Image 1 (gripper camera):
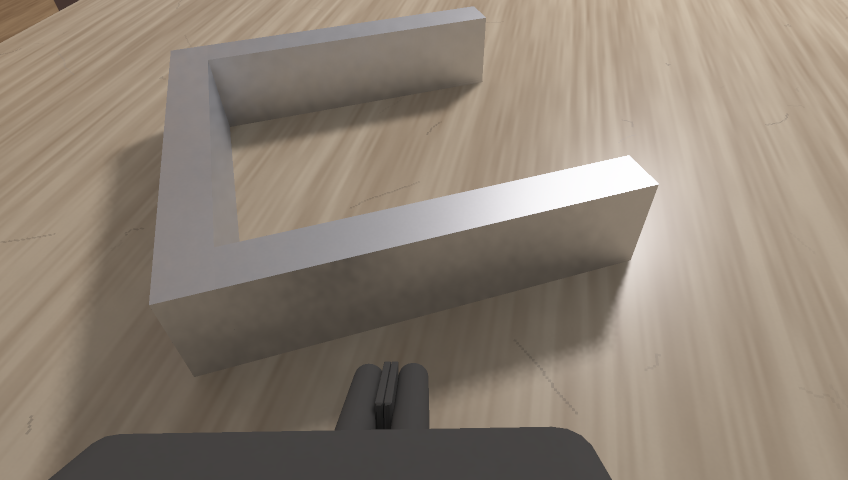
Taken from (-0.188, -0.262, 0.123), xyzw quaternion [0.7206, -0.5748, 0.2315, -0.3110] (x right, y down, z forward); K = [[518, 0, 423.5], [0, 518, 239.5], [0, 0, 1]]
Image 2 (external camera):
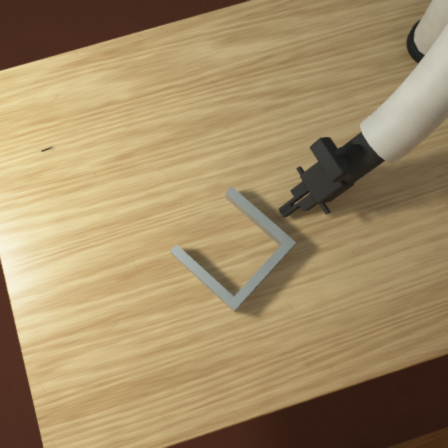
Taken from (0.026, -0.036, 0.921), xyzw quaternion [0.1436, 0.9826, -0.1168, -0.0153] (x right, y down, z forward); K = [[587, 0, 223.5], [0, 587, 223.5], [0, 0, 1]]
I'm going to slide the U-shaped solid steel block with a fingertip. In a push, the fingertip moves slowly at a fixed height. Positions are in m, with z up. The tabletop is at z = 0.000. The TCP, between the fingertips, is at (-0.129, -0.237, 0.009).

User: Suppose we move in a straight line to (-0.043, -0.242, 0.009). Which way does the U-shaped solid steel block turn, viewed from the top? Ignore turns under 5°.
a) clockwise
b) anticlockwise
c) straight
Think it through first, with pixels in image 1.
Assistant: The push goes from (392, 392) to (472, 180).
In image 1, it goes mostly up.
The center of mass is at (324, 151). Projected to the push's height, it's at (326, 165).
The push's line passes right of the center of mass.
Pushing up, right of the center of mass, turns it counterclockwise.
Answer: b
